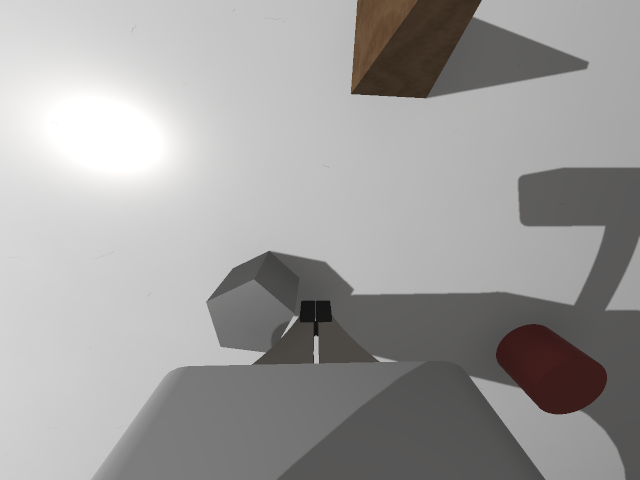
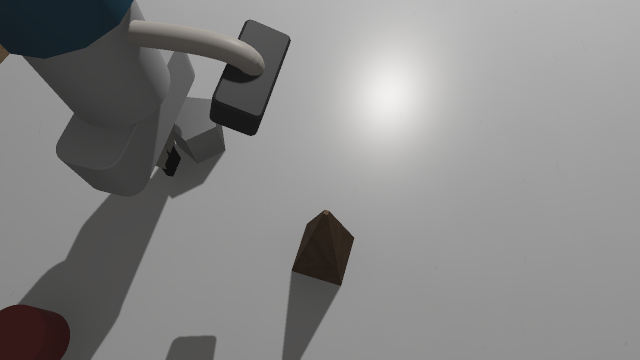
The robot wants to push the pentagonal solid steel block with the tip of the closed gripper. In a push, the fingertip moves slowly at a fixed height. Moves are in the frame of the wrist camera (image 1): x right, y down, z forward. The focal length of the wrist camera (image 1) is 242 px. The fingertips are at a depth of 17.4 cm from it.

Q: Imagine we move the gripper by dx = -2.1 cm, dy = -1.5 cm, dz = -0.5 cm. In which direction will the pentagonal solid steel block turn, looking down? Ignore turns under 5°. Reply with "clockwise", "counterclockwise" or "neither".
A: counterclockwise
